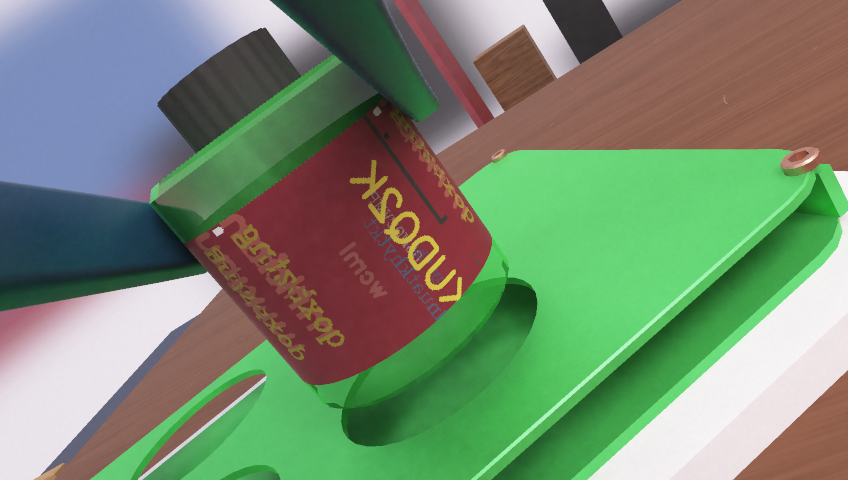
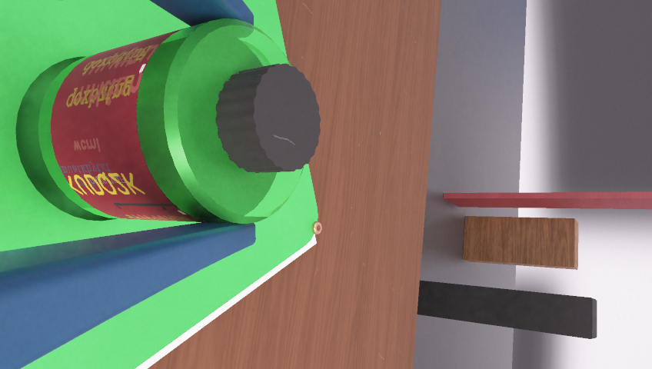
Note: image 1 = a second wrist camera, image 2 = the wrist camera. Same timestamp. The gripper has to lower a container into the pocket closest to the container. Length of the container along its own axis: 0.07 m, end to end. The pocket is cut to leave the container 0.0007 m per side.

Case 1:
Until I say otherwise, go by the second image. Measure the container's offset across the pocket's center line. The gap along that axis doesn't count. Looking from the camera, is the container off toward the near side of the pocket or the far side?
Far side
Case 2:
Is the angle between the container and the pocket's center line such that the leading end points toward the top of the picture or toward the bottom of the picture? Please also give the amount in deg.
0.0 degrees
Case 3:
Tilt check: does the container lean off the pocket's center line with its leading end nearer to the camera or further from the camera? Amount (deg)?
0.0 degrees
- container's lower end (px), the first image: (415, 327)
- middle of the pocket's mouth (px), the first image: (435, 353)
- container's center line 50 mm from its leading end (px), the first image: (276, 149)
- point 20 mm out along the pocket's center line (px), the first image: (384, 288)
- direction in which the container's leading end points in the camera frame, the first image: [0.57, 0.77, 0.27]
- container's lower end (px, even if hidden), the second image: (119, 137)
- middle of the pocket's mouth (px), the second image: (103, 139)
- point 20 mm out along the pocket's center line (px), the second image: (141, 135)
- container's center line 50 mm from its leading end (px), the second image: (230, 124)
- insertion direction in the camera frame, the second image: [-0.83, 0.01, 0.56]
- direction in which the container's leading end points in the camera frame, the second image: [-0.83, 0.01, 0.56]
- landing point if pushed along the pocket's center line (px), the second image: (105, 138)
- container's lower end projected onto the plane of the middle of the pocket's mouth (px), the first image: (434, 352)
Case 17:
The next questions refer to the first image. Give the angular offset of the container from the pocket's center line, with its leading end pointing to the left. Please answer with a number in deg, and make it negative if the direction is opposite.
0.0
